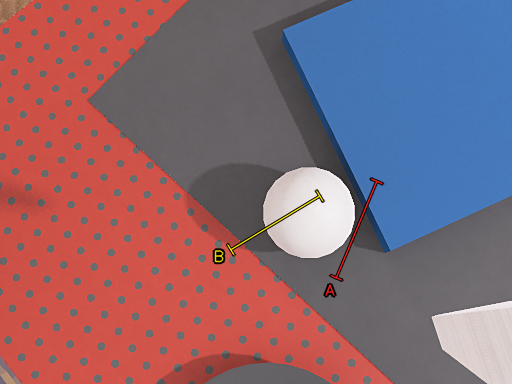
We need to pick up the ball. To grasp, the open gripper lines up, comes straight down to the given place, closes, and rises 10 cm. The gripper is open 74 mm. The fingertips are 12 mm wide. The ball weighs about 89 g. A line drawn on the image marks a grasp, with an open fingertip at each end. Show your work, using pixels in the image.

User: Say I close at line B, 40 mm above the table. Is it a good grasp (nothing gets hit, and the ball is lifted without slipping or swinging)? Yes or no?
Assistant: Open fingertips: (230, 249) and (319, 196)
Way in: a finger hits the ball at (327, 196).
Answer: No
